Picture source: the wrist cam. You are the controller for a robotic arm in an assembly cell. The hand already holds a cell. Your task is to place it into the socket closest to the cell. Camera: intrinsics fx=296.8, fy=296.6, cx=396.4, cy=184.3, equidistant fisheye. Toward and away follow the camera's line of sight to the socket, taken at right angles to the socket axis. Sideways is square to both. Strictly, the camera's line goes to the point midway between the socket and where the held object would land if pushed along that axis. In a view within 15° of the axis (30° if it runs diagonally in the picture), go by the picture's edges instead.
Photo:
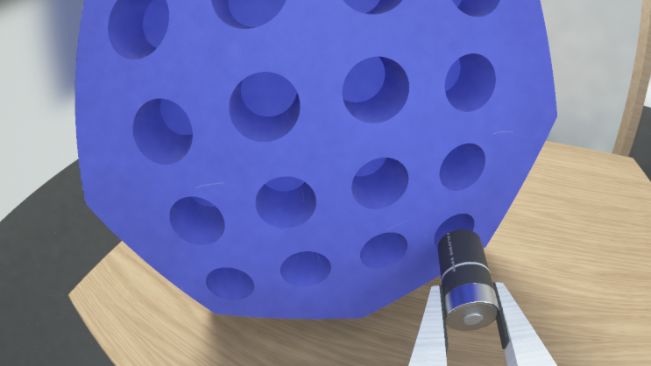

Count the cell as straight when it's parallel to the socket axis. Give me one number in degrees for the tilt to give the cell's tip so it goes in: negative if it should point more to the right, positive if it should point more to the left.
+17°

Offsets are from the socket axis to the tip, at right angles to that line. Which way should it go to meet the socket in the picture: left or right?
Right

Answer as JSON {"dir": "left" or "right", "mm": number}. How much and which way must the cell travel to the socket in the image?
{"dir": "right", "mm": 2.5}

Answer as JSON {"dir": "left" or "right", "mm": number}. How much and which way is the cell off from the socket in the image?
{"dir": "left", "mm": 2.5}

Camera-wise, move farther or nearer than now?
Nearer

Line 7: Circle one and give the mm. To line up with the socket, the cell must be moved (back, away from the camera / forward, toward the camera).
Forward, toward the camera, 4.3 mm

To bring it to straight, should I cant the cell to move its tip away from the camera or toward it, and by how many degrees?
Tip toward the camera, 12°

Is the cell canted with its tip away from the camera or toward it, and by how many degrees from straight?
Tip away from the camera, 12°

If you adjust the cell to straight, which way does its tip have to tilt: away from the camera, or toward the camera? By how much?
Toward the camera, 12 degrees
